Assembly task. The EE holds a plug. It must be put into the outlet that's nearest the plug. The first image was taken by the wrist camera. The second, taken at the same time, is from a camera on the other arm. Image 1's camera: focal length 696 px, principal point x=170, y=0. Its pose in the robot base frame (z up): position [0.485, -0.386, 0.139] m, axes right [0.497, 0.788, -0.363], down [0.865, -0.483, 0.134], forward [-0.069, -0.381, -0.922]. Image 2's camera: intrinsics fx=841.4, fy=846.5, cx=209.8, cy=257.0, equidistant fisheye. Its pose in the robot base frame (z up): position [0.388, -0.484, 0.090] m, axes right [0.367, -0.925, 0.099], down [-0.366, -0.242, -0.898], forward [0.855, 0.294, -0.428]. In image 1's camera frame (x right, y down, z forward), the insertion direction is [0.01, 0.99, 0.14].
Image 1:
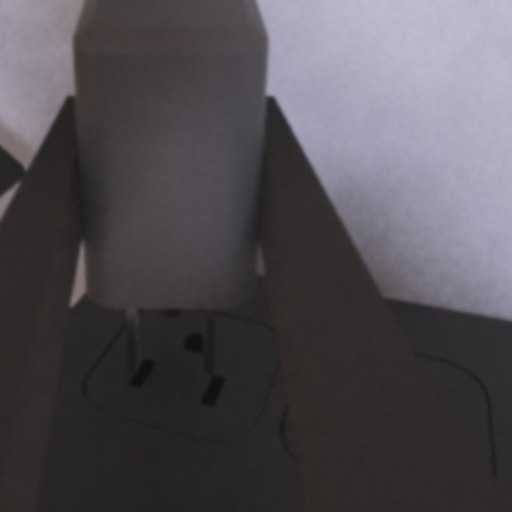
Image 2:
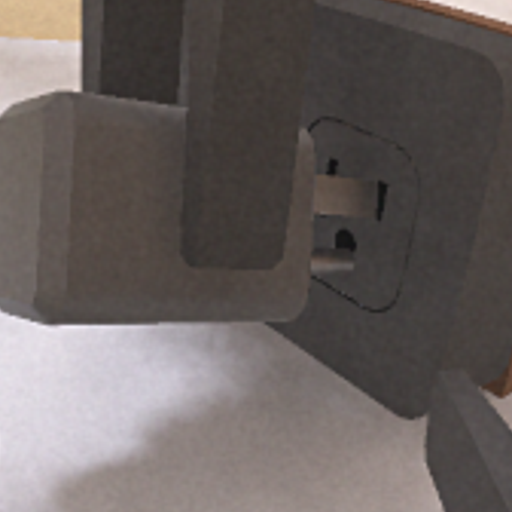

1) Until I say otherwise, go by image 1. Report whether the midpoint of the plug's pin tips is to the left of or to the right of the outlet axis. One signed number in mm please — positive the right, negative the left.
-3

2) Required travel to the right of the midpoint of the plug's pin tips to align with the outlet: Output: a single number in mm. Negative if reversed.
3

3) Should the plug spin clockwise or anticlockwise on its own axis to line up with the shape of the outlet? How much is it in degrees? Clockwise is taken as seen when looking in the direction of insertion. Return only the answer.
clockwise, 21 degrees

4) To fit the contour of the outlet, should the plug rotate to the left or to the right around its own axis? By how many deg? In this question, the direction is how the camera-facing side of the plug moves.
left, 21 degrees

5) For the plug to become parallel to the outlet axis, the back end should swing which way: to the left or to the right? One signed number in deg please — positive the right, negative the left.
-1

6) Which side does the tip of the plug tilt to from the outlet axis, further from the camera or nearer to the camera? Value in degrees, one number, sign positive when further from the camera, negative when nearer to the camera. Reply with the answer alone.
12

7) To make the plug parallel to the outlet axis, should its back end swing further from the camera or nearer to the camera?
further

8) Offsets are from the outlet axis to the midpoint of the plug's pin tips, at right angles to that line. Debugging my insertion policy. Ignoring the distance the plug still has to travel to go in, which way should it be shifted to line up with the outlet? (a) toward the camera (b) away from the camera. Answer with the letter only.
a

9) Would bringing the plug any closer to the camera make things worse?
No

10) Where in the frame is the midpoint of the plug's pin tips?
x=170, y=336

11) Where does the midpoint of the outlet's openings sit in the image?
x=187, y=362

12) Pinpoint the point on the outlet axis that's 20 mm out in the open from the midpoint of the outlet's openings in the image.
x=186, y=255

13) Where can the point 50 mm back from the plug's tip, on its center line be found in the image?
x=170, y=83

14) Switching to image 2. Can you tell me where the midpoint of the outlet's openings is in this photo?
x=350, y=214

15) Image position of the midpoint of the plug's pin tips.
x=348, y=228

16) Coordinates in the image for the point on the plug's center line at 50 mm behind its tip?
x=103, y=212

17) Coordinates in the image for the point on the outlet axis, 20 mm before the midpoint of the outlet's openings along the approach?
x=269, y=232

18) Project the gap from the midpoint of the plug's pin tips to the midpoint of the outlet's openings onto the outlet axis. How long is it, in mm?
4 mm

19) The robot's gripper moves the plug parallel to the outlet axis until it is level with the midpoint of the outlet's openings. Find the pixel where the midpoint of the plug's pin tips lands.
x=362, y=225

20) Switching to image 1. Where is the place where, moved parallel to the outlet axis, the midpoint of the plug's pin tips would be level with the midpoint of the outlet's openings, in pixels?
x=170, y=355

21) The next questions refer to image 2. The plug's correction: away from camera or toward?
Away from the camera.

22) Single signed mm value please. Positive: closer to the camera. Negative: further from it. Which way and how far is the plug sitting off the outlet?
3
